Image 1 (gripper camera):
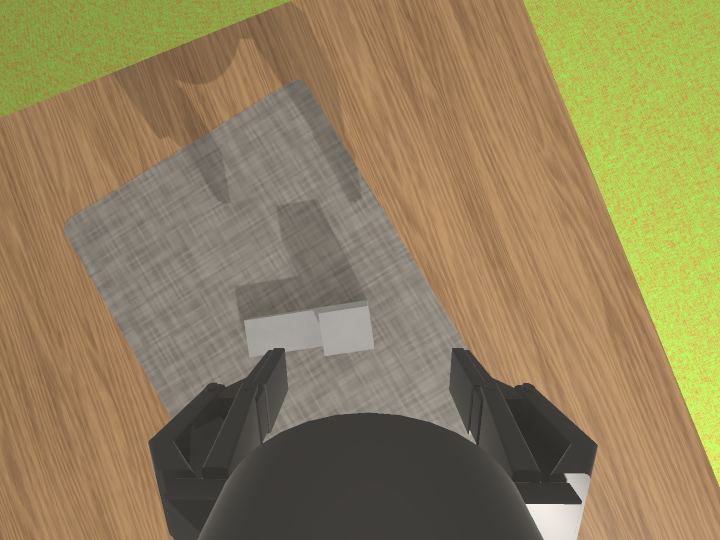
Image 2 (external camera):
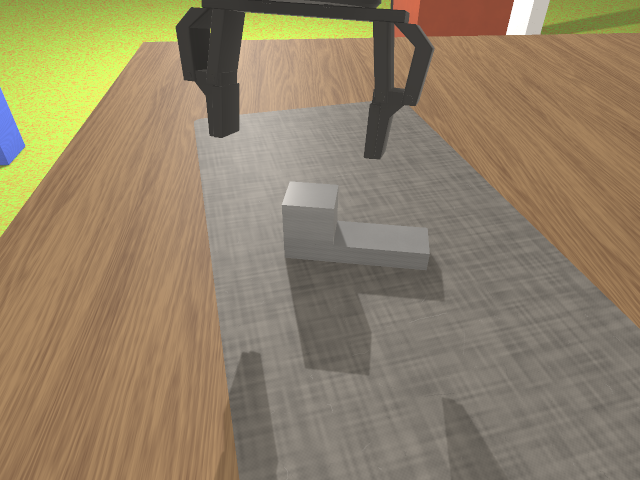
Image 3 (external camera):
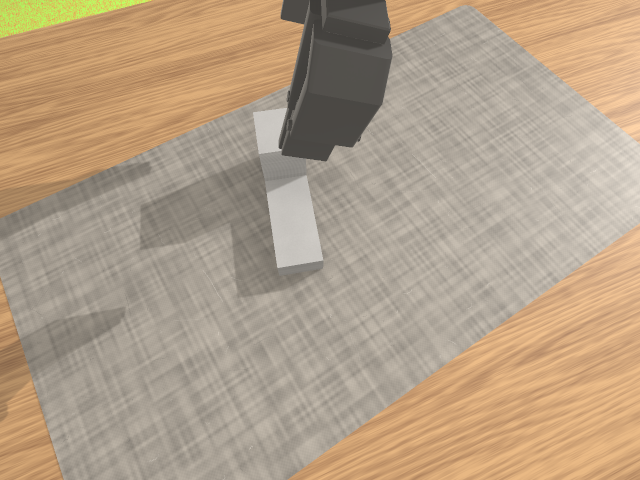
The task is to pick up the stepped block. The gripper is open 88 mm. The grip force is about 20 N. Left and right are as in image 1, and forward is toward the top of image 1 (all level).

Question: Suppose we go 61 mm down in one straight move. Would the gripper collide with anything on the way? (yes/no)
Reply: yes
